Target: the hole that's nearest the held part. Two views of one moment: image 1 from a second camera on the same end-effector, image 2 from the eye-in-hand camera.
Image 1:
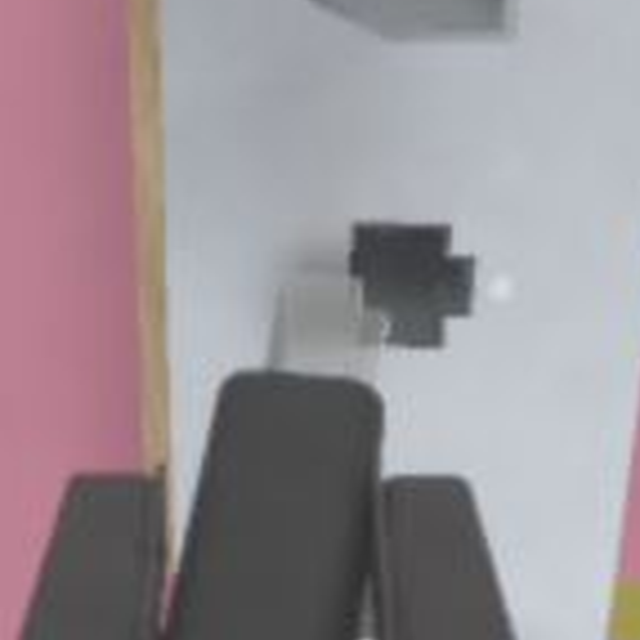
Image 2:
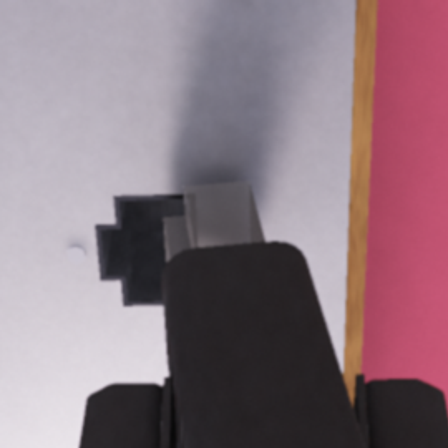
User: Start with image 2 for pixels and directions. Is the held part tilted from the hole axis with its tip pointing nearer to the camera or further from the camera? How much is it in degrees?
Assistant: further, 1.0 degrees

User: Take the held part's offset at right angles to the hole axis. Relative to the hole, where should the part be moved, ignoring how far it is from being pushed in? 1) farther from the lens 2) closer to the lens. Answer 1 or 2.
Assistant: 1

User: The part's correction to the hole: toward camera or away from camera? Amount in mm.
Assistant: Away from camera, 4 mm.

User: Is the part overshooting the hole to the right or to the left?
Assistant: right

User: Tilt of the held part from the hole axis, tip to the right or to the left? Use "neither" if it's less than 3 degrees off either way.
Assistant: left

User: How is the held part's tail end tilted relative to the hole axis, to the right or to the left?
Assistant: right
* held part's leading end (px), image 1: x=322, y=325
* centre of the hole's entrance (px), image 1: x=398, y=286
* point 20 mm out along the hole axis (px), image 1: x=407, y=441
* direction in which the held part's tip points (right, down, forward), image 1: [0.15, -0.65, 0.74]
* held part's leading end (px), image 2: x=218, y=233
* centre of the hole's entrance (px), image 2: x=157, y=251
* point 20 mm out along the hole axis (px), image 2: x=146, y=361
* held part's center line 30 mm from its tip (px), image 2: x=255, y=406
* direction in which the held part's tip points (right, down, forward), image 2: [-0.07, -0.62, 0.78]
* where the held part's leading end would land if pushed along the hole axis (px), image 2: x=218, y=225
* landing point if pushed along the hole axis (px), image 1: x=322, y=313

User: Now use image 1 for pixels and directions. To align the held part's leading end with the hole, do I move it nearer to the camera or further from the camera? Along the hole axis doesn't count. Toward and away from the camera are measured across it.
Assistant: nearer

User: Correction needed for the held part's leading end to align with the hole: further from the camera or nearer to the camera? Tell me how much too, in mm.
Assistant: nearer, 3 mm
